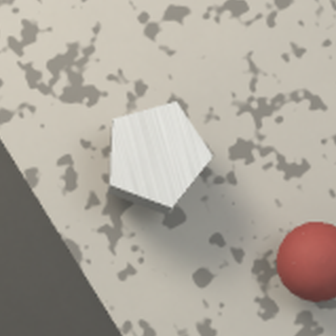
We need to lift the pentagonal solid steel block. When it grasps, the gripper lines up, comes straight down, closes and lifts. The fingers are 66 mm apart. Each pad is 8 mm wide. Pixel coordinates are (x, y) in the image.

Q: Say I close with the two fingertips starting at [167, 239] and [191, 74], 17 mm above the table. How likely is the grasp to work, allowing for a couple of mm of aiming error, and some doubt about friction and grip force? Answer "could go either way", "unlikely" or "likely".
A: likely
